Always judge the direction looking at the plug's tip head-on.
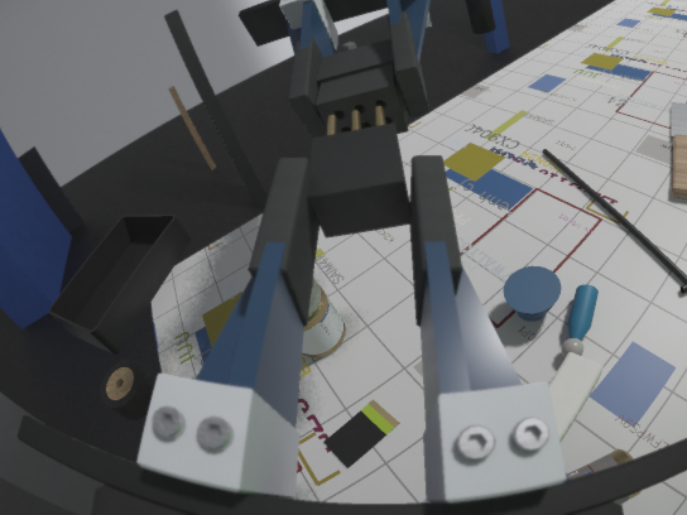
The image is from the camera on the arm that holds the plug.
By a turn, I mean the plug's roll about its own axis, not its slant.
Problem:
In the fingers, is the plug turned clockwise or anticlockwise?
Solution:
clockwise
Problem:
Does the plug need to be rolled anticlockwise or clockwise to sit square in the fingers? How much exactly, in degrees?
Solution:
8° anticlockwise
